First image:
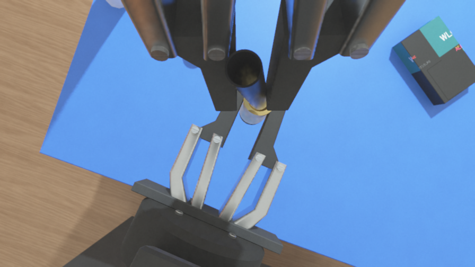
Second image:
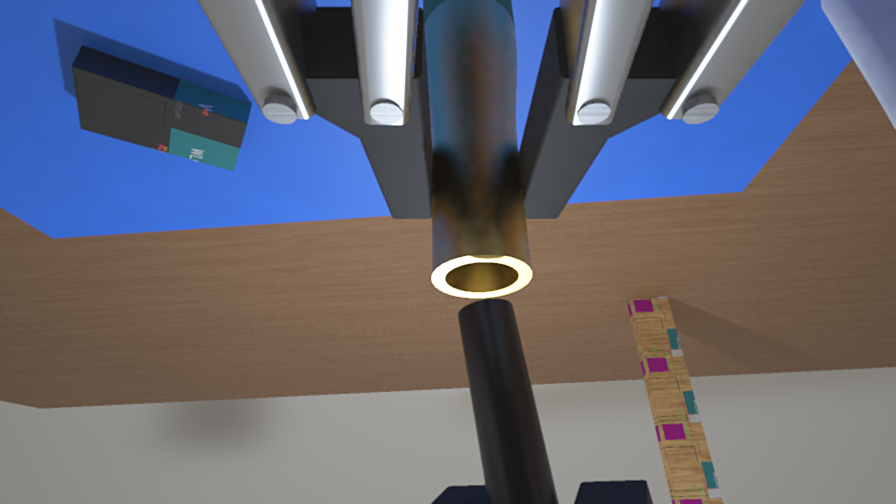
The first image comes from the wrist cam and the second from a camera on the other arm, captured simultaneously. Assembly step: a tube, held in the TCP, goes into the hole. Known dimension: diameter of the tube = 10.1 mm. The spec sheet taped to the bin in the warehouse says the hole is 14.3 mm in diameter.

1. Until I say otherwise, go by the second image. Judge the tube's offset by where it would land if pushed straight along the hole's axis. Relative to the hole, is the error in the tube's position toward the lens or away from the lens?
Toward the lens
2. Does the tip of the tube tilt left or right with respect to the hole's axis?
Left
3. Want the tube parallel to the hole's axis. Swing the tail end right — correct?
No
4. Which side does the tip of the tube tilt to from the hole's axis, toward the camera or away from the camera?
Away
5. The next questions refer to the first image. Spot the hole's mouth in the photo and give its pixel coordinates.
(260, 99)
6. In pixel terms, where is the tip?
(259, 100)
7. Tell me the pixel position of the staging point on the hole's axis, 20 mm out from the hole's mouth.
(263, 93)
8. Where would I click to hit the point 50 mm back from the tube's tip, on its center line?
(251, 84)
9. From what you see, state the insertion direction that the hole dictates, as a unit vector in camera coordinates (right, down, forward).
[0.00, -0.01, 1.00]
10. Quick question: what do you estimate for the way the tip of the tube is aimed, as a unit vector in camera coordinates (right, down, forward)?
[0.14, -0.02, 0.99]
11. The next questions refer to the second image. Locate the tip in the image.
(485, 311)
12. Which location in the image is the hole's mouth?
(481, 278)
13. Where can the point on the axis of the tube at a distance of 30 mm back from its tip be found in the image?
(521, 497)
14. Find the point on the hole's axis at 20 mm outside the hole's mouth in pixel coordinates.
(487, 383)
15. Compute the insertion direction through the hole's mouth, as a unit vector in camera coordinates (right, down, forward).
[-0.02, -0.88, 0.47]
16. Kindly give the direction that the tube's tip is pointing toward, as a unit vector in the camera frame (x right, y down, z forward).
[-0.14, -0.84, 0.52]
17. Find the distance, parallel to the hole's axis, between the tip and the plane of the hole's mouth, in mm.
8 mm
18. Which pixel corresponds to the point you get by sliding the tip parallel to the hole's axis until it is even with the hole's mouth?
(483, 273)
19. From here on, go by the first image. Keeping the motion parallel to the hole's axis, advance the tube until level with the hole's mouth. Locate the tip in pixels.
(258, 102)
